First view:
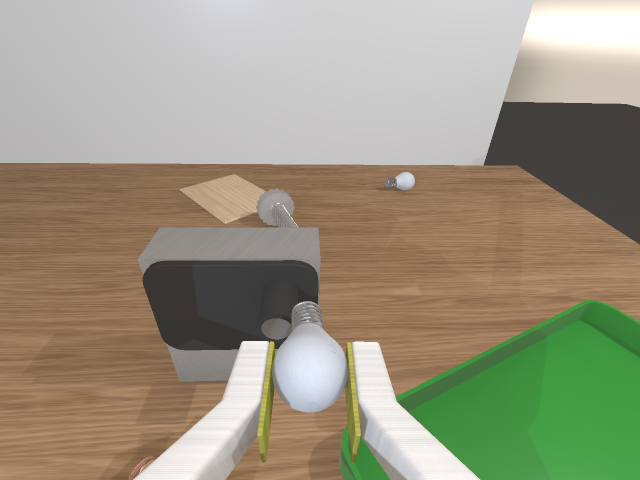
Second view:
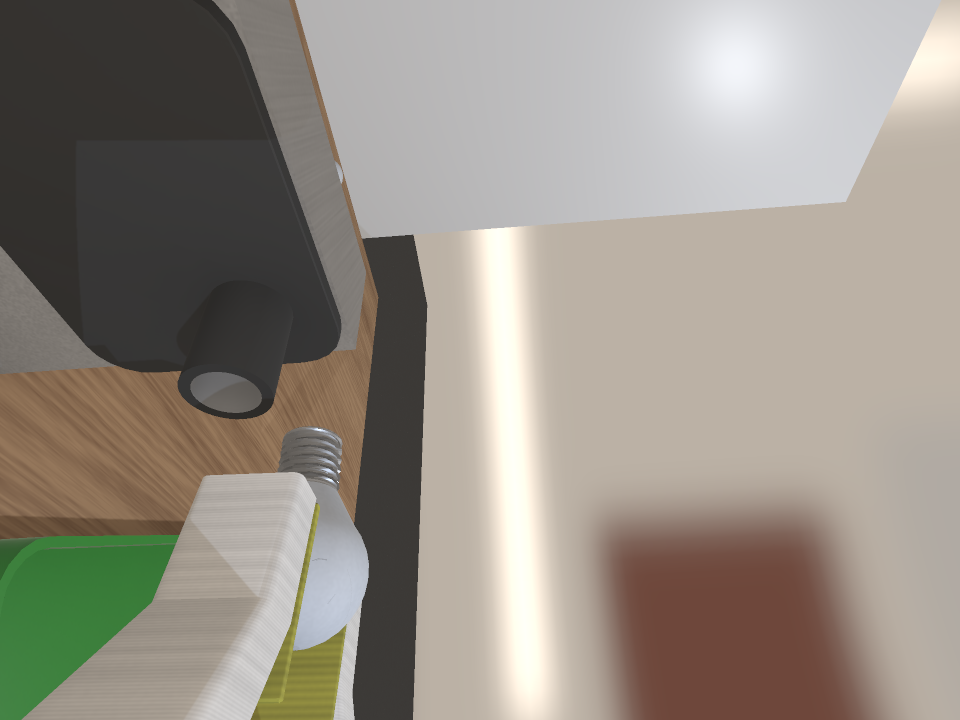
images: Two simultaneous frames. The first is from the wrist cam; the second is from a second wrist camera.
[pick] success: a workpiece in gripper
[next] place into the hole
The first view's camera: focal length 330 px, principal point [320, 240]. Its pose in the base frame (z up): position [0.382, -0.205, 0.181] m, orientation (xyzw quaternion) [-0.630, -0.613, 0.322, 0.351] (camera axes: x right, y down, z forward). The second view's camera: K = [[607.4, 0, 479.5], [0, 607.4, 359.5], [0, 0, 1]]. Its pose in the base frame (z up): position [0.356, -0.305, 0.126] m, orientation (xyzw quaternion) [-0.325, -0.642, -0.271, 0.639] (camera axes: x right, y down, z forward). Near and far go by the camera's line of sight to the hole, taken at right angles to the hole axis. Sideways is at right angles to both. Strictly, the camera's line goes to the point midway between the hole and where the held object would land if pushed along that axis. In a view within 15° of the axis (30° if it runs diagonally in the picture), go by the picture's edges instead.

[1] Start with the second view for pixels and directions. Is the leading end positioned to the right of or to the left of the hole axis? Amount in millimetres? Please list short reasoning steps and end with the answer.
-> Leading end at [313, 440], hole at [226, 393]
Gap along the axis ≈ 3.7 mm
Pushed straight in, it lands at [315, 425]
Its miss has a component of 94.1 px right
Scale that way ≈ 5.31 px/mm
Offset = 94.1 / 5.31 = 17.7 mm
So: right, 17.7 mm
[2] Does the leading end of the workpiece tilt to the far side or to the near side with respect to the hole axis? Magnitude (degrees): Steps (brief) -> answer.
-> Leading end at [313, 440]
10 mm back along its center line: [307, 486]
If it were straight, that would be at [305, 485]
The difference has a component of 0.5 px to the far side
At about 2.58 px/mm, that's 0.5 / 2.58 = 0.2 mm
Its tail end leans asin(0.2 / 10) = 1° that way, so its leading end points to the near side
So: near side, 1°
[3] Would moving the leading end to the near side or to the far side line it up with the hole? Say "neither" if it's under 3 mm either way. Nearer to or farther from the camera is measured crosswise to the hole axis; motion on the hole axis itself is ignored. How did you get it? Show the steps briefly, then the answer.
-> The second view: leading end at [313, 440], hole at [226, 393]
The first view: leading end at [306, 311], hole at [276, 329]
Let g be the gap along the axis, d the offset away from the second view's camera, and s the offset to the right in the second view
s ≈ 17.7 mm
In the second view it looks 5.2 mm out along the axis: 0.82 g + 0.56 d - 0.05 s = 5.2
In the first view it looks 10.9 mm across the axis (right is positive): 0.94 d + 0.33 s = 10.9
Solving: g = 3.7 mm, d = 5.4 mm
So: near side
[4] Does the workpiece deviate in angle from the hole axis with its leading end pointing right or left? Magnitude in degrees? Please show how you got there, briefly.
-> Leading end at [313, 440]
10 mm back along its center line: [307, 486]
If it were straight, that would be at [305, 485]
The difference has a component of 2.6 px right
At about 5.38 px/mm, that's 2.6 / 5.38 = 0.5 mm
Its tail end leans asin(0.5 / 10) = 3° that way, so its leading end points left
So: left, 3°
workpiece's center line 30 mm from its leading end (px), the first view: [310, 379]
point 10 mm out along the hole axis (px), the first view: [275, 348]
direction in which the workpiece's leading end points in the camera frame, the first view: [-0.08, -0.52, 0.85]
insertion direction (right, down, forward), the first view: [-0.04, -0.55, 0.84]
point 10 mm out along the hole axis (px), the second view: [213, 437]
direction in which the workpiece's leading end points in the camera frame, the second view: [-0.07, -0.79, 0.62]
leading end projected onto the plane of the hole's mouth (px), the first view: [306, 305]
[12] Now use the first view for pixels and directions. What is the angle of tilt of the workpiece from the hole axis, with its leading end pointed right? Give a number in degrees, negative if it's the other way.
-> -2
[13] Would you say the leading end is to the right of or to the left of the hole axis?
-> right
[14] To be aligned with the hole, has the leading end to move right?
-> no
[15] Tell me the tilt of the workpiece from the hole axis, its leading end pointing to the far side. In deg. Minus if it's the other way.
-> +2
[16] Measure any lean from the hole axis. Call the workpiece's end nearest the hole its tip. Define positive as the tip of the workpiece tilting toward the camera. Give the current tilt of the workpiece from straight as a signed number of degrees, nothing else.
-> -2
